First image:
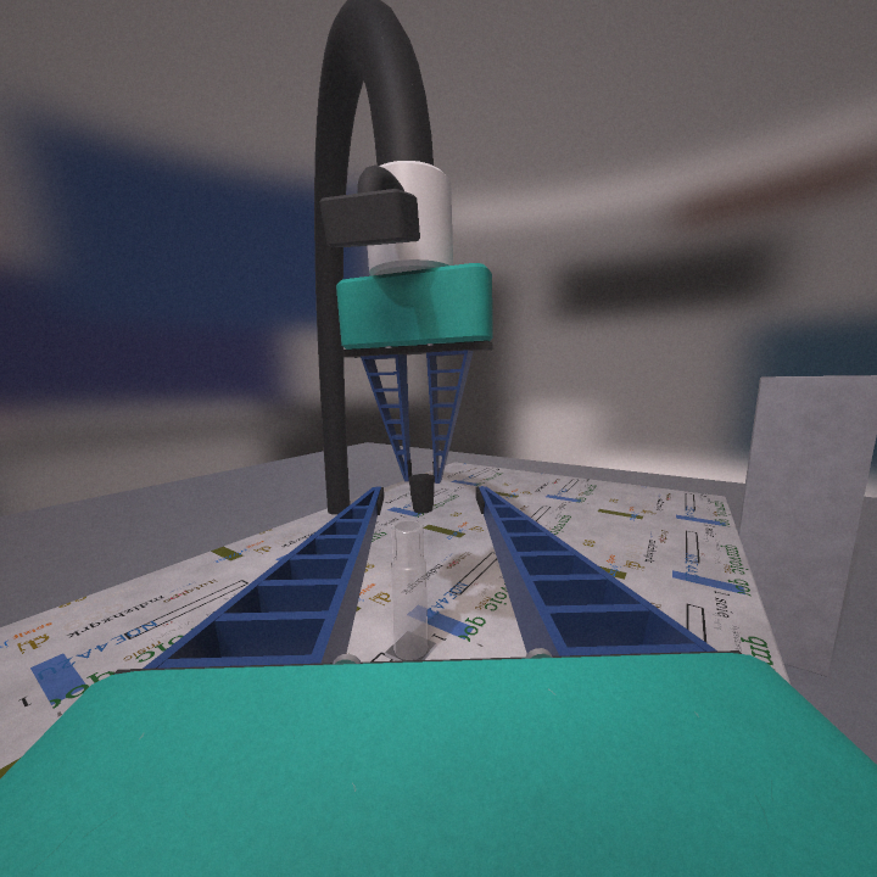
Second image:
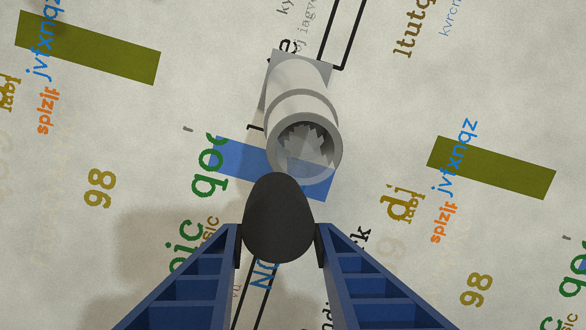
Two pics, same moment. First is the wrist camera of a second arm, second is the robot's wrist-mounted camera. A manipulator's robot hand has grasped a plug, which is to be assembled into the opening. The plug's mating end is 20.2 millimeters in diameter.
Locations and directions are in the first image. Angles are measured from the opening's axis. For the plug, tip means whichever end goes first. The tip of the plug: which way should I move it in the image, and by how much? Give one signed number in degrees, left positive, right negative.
2°

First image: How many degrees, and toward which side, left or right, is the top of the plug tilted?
2 degrees, left

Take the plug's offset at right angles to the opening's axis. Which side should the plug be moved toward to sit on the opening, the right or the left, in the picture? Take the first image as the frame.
left

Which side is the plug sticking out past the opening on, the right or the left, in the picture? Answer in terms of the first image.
right

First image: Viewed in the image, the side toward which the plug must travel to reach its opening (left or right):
Left

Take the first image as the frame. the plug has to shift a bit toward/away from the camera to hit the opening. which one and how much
toward, 8.6 mm

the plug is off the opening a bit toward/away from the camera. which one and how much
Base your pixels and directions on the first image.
away, 8.6 mm
